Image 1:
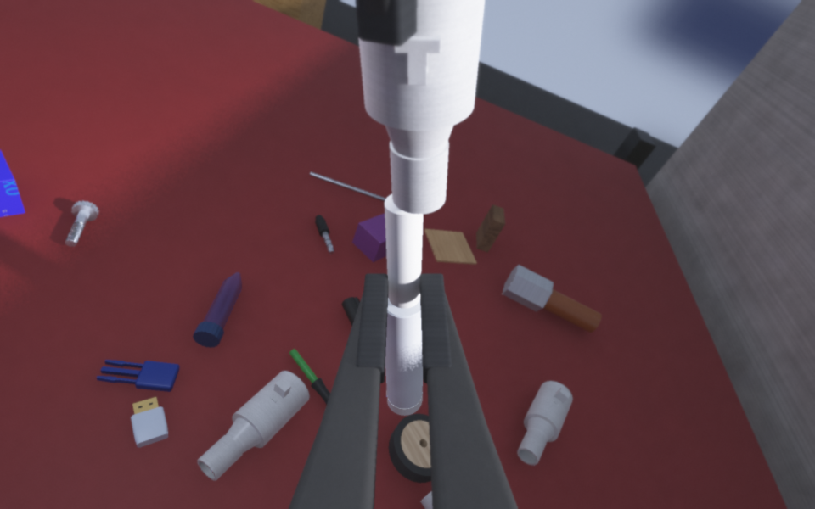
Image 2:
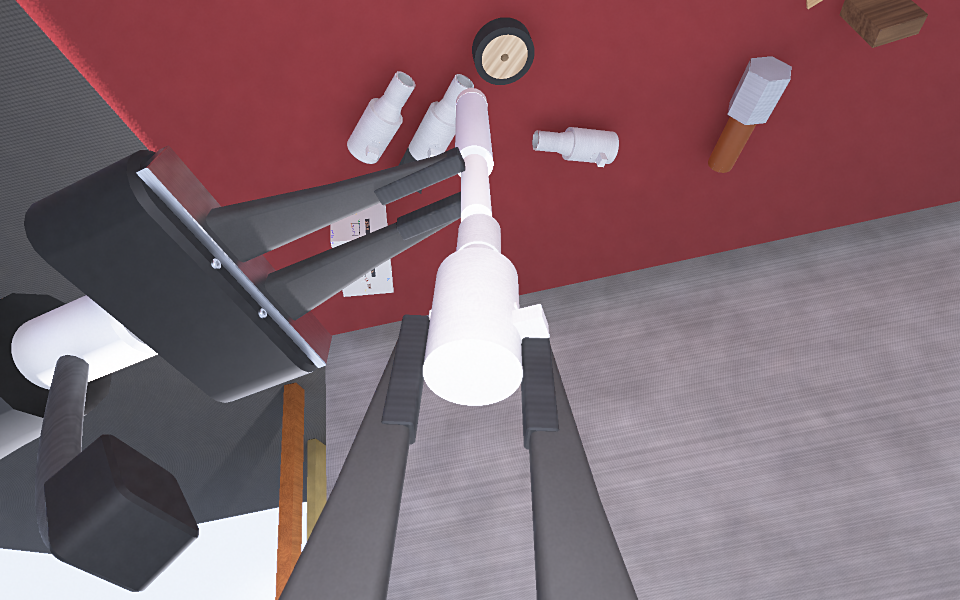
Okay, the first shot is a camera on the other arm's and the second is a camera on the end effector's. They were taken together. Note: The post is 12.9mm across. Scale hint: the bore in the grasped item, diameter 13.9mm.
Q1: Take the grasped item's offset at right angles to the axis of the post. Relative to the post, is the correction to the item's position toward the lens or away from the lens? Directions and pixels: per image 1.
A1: Away from the lens
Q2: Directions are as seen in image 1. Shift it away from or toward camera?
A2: Away
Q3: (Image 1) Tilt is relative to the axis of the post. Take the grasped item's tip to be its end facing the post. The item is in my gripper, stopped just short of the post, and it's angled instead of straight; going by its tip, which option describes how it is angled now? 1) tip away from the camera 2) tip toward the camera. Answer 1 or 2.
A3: 1
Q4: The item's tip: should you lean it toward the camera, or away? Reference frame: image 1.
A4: toward
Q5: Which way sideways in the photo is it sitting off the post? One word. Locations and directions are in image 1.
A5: right
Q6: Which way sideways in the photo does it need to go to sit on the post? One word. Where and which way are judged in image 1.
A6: left
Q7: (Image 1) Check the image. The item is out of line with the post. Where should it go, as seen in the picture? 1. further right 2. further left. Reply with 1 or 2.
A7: 2
